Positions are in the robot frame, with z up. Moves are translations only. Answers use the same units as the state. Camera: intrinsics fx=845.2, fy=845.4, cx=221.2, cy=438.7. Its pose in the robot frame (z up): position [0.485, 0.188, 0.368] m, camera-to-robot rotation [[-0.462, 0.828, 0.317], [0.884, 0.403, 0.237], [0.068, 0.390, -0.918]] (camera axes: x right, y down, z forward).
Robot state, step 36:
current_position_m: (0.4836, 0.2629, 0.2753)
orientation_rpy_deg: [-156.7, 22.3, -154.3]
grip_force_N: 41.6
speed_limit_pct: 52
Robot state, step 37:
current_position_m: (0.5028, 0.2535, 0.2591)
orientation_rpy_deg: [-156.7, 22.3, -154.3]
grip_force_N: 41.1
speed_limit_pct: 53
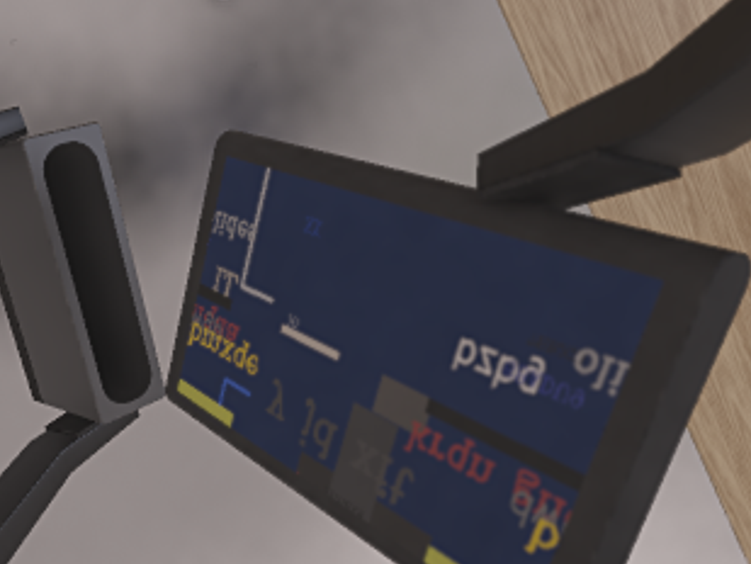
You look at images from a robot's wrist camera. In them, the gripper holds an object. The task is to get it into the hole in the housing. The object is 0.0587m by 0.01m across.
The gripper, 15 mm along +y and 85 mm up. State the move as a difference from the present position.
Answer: (0.0000, 0.0150, 0.0850)
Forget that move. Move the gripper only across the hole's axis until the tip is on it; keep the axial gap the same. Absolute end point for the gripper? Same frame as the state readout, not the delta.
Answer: (0.5063, 0.2498, 0.2626)
